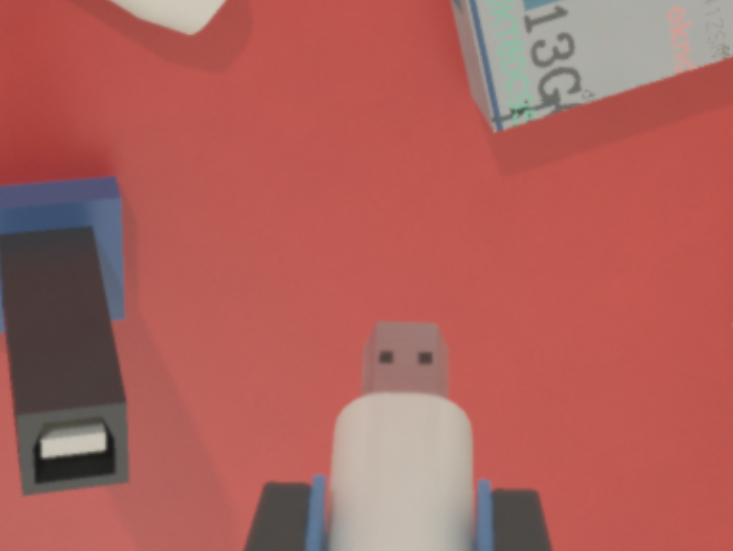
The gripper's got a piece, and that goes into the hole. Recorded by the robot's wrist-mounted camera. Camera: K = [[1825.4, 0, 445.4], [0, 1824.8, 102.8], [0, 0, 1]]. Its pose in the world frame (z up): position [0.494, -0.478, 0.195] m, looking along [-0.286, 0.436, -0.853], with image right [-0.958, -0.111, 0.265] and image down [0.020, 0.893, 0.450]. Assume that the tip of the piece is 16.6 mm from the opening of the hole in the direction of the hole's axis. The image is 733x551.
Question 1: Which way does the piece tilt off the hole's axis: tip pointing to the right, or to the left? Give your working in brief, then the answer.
Tip at (406, 352)
20 mm back along its center line: (401, 494)
If it were straight, that would be at (463, 485)
The difference has a component of 62.5 px to the left
At about 11.75 px/mm, that's 62.5 / 11.75 = 5.3 mm
Its back end leans asin(5.3 / 20) = 15° that way, so its tip points to the right
So: right
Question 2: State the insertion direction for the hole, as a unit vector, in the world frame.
[0.00, 0.00, -1.00]
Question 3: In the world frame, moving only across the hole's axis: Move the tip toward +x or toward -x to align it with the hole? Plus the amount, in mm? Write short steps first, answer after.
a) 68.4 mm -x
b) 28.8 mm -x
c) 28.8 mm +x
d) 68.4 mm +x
Move to the right ≈ -33.6 mm, along [-0.96, -0.28, 0.00]
Move further from the camera ≈ 12.4 mm, along [-0.28, 0.96, 0.00]
x: -33.6 × -0.96 + 12.4 × -0.28 = 28.8 mm
So: c
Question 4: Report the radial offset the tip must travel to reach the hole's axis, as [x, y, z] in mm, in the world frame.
[28.9, 21.2, 0.0]
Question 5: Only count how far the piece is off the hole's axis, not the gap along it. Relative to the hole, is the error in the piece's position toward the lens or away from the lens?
Toward the lens
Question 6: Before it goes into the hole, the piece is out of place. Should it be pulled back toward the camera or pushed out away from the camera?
Pushed out
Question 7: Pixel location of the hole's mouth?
(74, 449)
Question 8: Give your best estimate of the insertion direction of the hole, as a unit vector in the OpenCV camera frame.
[-0.26, -0.45, 0.85]
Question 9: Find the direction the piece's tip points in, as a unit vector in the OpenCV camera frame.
[0.00, -0.49, 0.87]
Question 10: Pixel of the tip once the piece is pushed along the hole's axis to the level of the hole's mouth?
(366, 260)
